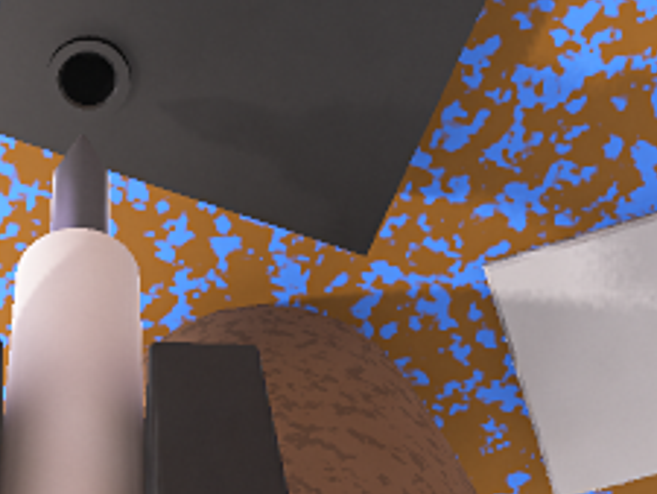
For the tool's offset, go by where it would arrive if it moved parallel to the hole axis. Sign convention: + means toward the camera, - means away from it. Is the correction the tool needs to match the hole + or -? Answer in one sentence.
The correction is +.

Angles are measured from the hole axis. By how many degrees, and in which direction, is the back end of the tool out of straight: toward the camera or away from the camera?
9°, away from the camera

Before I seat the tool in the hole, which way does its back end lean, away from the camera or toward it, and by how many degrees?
Away from the camera, by 9 degrees.

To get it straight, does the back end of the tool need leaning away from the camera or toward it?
Toward the camera

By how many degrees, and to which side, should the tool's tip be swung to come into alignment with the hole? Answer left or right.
4 degrees, right
